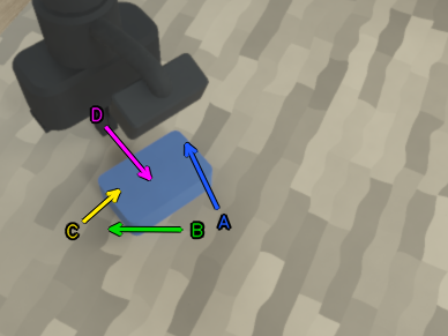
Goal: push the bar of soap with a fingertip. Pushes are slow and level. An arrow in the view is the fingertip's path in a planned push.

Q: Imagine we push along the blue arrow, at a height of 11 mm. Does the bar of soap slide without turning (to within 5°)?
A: No

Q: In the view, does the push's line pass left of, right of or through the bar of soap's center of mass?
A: Right of it

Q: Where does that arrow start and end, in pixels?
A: From (217, 207) to (186, 144)
